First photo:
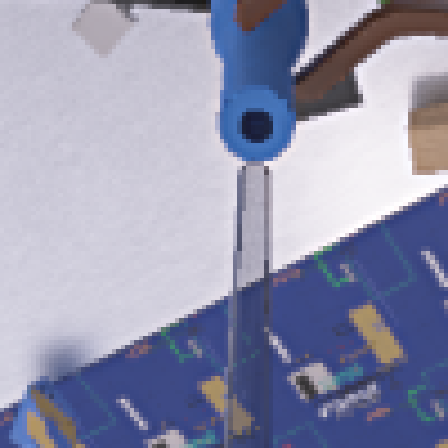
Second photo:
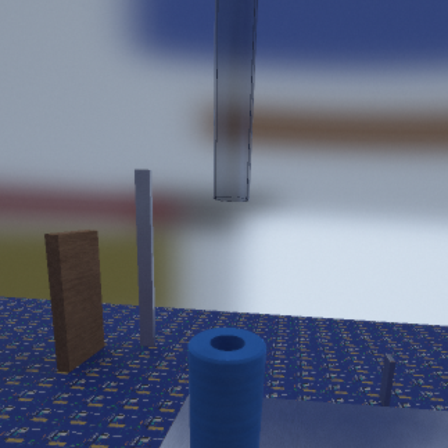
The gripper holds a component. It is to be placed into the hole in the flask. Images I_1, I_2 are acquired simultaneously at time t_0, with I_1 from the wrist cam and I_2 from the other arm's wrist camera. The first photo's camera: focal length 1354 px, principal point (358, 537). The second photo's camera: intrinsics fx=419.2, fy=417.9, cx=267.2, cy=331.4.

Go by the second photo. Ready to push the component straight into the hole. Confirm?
Yes. It's lined up and straight, so slide it straight in.
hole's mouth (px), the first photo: (256, 126)
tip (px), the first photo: (255, 176)
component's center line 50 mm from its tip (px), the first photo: (250, 347)
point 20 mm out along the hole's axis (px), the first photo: (255, 175)
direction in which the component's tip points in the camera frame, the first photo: [-0.05, -0.58, 0.81]
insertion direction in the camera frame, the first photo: [-0.05, -0.58, 0.81]
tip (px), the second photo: (231, 199)
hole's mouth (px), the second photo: (227, 342)
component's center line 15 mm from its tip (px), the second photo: (234, 60)
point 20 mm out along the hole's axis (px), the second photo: (231, 203)
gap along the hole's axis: 20.5 mm
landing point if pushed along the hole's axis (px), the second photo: (227, 342)
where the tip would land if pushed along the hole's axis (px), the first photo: (256, 126)
